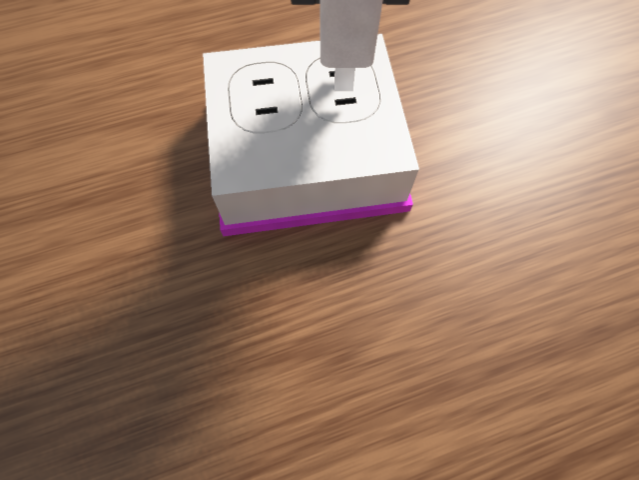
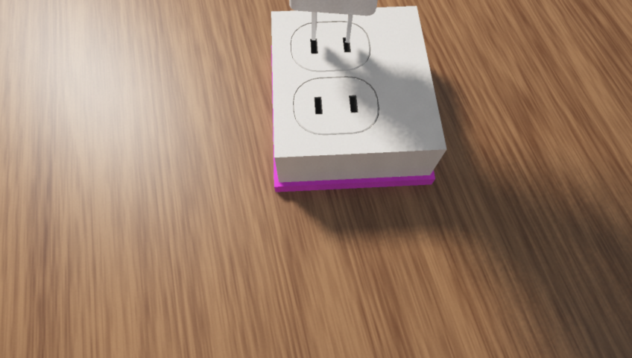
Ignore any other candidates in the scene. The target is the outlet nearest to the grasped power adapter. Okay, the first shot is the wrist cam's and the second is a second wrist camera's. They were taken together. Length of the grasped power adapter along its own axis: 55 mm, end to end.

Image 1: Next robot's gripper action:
Turn the grasped power adapter 8 deg counterclockwise, as seen from its top. Then push it straight in.
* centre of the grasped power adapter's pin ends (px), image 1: [343, 75]
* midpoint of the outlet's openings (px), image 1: [342, 87]
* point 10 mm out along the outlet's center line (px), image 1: [344, 65]
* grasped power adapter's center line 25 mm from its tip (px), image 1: [347, 12]
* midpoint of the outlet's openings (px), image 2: [330, 45]
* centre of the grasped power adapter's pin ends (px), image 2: [331, 35]
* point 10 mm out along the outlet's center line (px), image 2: [331, 26]
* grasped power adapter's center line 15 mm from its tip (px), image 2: [333, 3]
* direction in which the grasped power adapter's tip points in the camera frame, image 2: [0.00, 0.40, 0.92]
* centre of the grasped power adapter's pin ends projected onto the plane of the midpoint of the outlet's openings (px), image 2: [330, 45]
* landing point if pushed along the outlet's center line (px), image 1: [342, 87]
